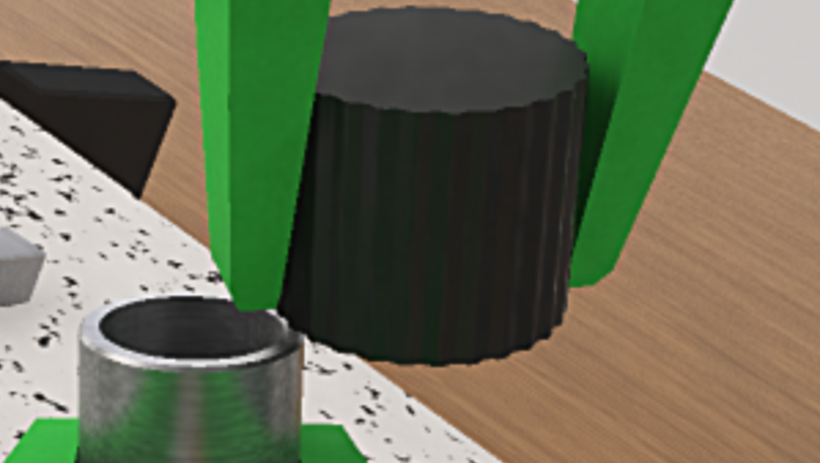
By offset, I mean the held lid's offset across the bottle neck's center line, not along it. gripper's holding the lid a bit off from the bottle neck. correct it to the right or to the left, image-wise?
to the left
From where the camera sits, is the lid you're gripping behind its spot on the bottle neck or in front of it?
Behind
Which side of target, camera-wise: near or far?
Far.
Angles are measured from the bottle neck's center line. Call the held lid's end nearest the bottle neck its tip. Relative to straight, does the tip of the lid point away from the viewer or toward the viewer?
away
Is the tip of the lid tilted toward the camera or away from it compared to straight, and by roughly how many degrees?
Away from the camera, 7°
